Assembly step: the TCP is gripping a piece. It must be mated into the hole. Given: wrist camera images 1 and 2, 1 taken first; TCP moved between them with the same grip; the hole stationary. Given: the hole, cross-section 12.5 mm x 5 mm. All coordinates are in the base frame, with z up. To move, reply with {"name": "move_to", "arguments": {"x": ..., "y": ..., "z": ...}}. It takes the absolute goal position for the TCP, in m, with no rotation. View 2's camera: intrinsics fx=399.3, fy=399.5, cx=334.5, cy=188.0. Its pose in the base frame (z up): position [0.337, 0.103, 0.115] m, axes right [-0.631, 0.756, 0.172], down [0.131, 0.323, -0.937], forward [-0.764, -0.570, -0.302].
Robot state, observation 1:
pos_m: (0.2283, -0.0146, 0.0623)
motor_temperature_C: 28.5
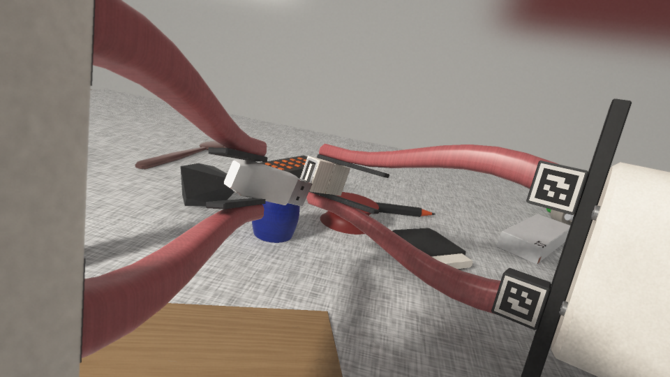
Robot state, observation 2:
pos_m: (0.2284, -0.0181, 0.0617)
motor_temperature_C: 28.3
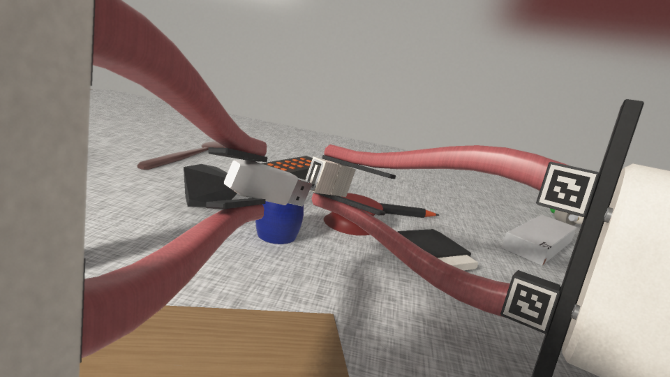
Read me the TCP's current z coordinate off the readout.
0.0617 m
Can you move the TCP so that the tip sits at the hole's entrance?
{"name": "move_to", "arguments": {"x": 0.2226, "y": -0.0193, "z": 0.0703}}
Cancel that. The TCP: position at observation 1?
(0.2283, -0.0146, 0.0623)
